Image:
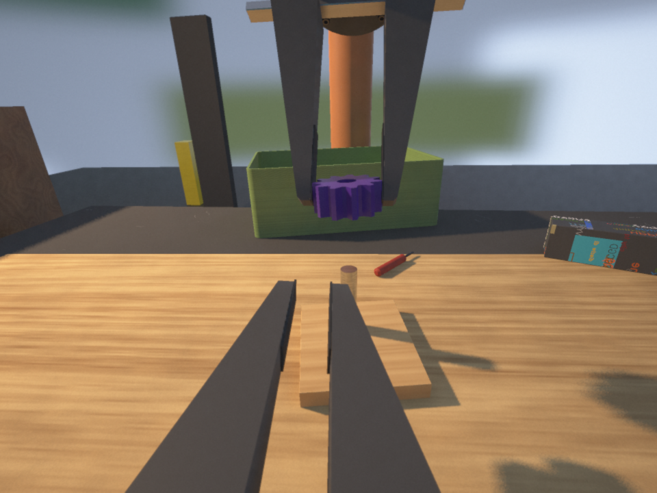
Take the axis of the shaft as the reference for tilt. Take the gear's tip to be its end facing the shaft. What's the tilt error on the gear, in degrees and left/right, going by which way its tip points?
2° right
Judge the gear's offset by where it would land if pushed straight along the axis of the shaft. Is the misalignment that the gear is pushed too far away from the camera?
No
